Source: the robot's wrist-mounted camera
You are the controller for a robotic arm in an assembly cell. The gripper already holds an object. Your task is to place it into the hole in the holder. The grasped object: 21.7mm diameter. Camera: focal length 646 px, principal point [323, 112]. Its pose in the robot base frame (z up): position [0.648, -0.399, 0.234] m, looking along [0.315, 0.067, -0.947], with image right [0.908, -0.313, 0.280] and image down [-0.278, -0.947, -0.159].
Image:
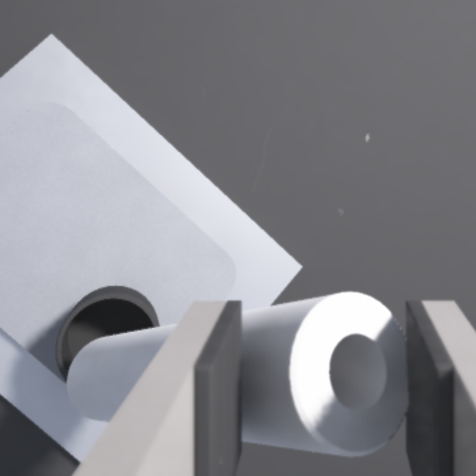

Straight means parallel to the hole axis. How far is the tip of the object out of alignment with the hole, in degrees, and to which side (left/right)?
18.4 degrees, left
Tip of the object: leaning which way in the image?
Left
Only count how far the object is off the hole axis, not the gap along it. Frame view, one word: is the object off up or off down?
down
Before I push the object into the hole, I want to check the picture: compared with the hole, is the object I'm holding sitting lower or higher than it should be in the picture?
lower
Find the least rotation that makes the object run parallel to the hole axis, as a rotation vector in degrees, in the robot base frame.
[4, -21, 0]
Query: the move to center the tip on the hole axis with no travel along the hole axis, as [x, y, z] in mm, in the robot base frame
[2.3, 7.1, 0.0]
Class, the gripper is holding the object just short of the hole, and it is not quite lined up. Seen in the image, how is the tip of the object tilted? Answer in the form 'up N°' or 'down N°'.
down 11.0°
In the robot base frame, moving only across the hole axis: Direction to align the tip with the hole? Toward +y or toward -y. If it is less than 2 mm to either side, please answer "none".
+y
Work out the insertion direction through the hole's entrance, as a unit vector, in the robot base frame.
[0.00, 0.00, -1.00]
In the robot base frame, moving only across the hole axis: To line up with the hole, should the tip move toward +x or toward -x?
+x
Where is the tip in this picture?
[107, 377]
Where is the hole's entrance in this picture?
[109, 345]
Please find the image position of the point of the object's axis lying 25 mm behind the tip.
[138, 376]
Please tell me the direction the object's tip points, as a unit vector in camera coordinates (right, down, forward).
[-0.56, 0.32, 0.76]
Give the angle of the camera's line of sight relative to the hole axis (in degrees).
9.9
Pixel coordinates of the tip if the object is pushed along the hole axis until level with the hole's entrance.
[108, 372]
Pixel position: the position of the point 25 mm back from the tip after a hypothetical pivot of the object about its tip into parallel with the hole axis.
[103, 401]
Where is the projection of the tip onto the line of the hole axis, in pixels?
[108, 349]
